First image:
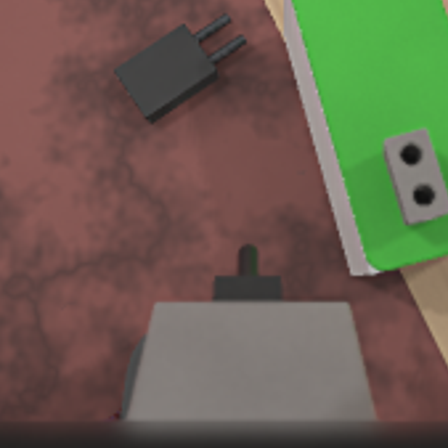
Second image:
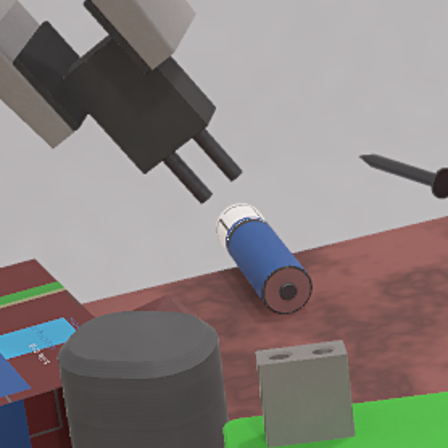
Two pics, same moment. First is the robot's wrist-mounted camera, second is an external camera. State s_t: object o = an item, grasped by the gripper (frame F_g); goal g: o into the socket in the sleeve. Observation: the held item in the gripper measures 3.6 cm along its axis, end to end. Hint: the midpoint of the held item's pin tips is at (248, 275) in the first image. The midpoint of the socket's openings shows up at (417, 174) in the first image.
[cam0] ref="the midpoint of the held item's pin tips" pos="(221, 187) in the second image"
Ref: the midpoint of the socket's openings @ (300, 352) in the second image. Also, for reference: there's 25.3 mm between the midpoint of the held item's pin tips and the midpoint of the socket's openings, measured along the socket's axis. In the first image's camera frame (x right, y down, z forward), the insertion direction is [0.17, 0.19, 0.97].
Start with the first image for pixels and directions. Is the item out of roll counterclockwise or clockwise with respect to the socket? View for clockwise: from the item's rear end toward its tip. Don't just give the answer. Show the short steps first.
Across its tip, its midline runs from (238, 275) to (257, 275)
Matched to the socket, that would run from (239, 277) to (257, 272)
So it's rolled about 17° clockwise
So: clockwise
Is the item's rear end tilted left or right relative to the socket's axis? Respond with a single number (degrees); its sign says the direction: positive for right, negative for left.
8
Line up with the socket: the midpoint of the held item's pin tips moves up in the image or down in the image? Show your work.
Tip at (248, 275), socket at (417, 174)
Gap along the axis ≈ 25.3 mm
Pushed straight in, it lands at (271, 270)
Its miss has a component of 94.9 px down in the image
Scale that way ≈ 5.34 px/mm
Offset = 94.9 / 5.34 = 17.8 mm
So: up
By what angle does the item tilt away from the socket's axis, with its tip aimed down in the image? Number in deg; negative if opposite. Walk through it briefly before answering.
Tip at (248, 275)
10 mm back along its center line: (248, 316)
If it were straight, that would be at (236, 277)
The difference has a component of 39.5 px down in the image
At about 7.25 px/mm, that's 39.5 / 7.25 = 5.4 mm
Its rear end leans asin(5.4 / 10) = 33° that way, so its tip points up in the image
So: -33
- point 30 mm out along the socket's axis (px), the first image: (430, 153)
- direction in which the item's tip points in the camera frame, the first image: [0.00, -0.37, 0.93]
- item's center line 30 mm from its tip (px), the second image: (119, 72)
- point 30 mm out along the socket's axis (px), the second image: (283, 195)
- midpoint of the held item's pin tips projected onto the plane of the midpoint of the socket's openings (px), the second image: (236, 310)
